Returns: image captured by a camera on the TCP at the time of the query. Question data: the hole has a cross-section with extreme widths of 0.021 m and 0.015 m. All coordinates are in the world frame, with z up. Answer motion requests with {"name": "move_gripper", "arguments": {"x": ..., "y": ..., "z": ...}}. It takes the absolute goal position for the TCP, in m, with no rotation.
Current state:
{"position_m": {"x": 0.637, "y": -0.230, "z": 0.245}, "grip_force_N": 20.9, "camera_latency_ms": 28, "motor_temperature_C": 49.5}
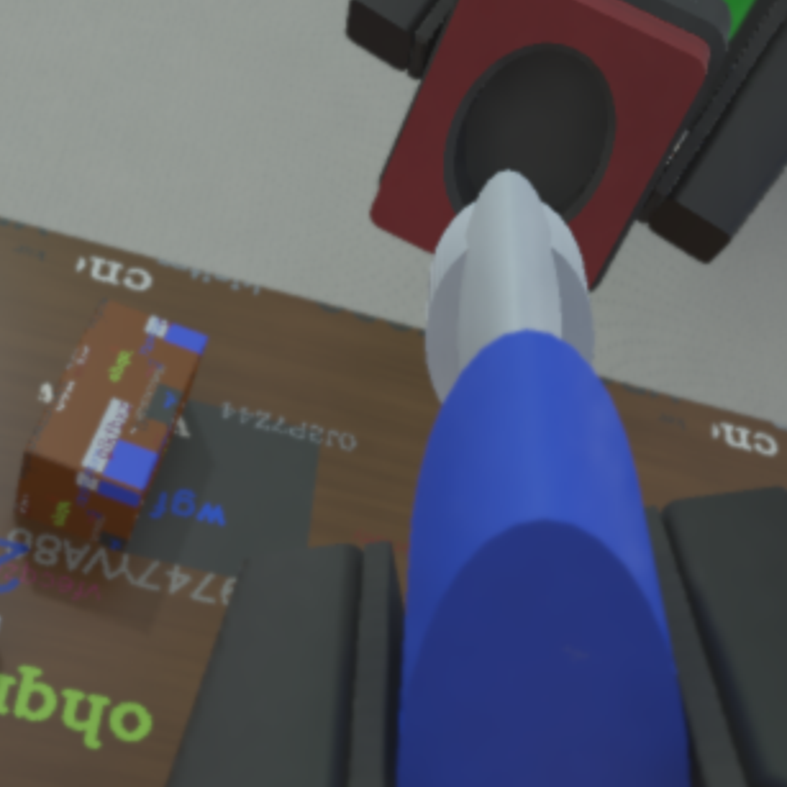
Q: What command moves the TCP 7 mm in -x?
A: {"name": "move_gripper", "arguments": {"x": 0.630, "y": -0.230, "z": 0.245}}
